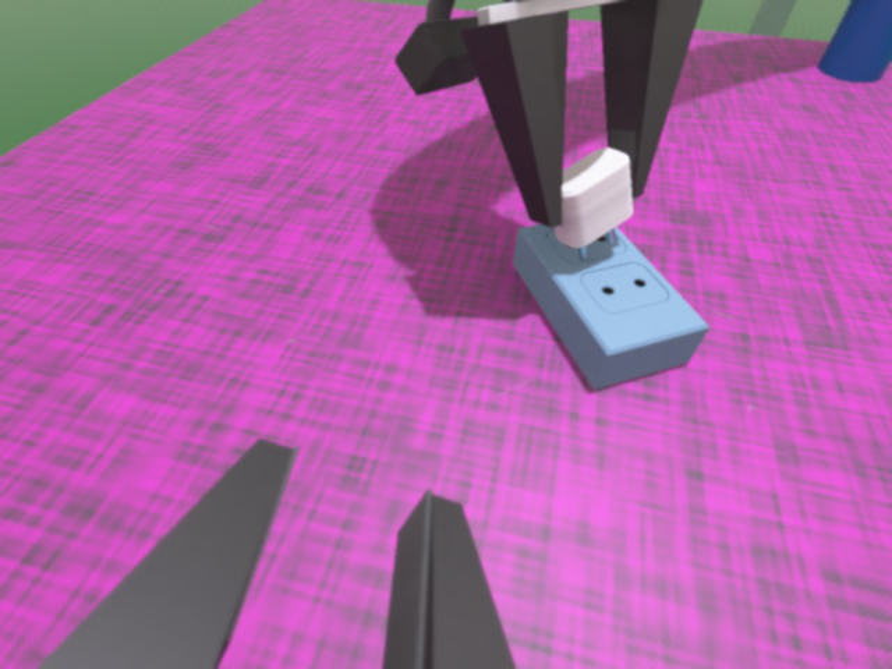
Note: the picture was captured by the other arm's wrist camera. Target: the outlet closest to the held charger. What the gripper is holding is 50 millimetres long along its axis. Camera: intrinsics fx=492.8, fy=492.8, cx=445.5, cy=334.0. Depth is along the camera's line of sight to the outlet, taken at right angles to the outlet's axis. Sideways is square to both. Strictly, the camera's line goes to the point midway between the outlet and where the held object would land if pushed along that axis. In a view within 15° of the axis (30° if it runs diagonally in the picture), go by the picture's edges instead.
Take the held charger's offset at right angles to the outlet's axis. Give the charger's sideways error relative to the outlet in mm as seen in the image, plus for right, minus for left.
+7 mm
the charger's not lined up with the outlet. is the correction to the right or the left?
to the left
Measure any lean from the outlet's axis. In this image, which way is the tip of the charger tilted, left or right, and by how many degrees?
Right, 19 degrees
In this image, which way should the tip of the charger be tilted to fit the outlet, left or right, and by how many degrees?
Left, 19 degrees
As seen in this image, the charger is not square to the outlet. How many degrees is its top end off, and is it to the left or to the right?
19 degrees, to the left
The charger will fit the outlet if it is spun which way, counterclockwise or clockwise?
clockwise
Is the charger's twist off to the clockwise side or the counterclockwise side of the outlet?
counterclockwise
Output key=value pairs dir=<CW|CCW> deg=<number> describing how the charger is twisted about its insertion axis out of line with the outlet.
dir=CCW deg=11
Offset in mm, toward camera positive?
10 mm
